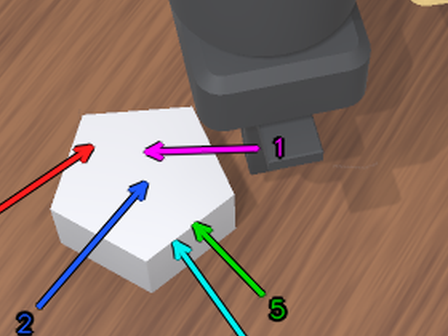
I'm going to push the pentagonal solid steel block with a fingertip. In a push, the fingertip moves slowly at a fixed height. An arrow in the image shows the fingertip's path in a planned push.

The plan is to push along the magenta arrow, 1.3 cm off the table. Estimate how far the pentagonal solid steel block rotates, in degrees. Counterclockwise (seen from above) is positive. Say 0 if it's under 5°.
26

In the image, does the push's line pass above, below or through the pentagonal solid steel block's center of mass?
Above it
